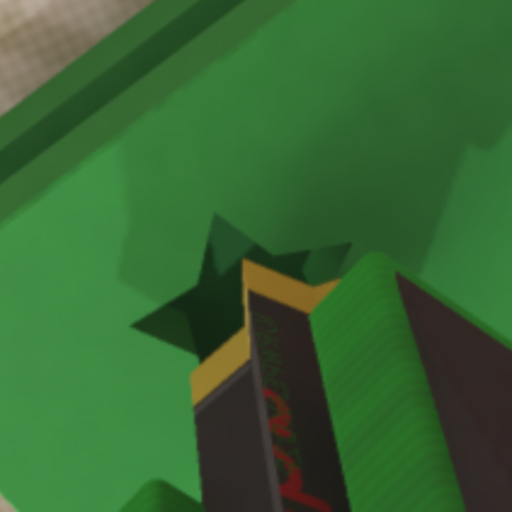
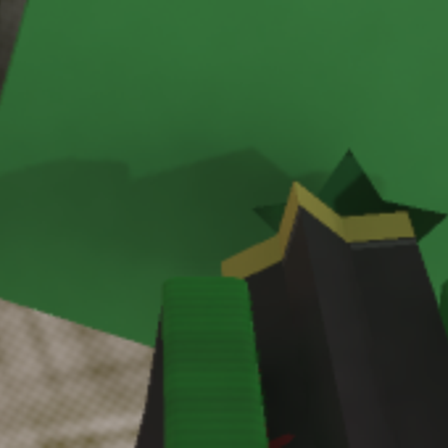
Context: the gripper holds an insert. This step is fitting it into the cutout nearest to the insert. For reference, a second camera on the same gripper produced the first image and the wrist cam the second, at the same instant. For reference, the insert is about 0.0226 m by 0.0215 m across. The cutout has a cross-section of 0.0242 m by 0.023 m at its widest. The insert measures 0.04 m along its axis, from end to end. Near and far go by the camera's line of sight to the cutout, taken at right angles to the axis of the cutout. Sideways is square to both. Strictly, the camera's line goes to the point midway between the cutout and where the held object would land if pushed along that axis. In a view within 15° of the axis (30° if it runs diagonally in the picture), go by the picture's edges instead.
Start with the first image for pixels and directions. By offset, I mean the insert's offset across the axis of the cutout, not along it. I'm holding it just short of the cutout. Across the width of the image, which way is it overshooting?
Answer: To the right.

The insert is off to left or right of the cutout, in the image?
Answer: Right

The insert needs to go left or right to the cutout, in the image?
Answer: Left

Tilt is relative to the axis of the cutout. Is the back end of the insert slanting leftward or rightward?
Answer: It slants leftward.

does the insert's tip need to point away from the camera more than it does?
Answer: yes

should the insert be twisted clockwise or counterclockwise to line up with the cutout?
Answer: clockwise
